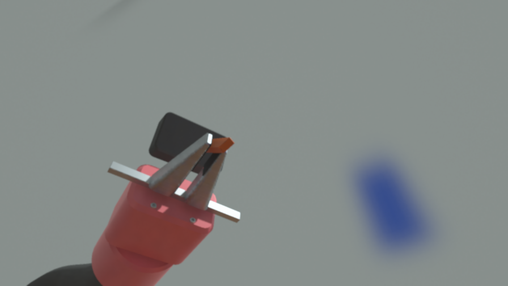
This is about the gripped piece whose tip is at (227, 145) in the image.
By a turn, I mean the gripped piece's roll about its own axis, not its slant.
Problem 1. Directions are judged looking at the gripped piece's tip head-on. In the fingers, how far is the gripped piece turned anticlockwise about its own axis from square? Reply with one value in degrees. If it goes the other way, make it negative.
-25
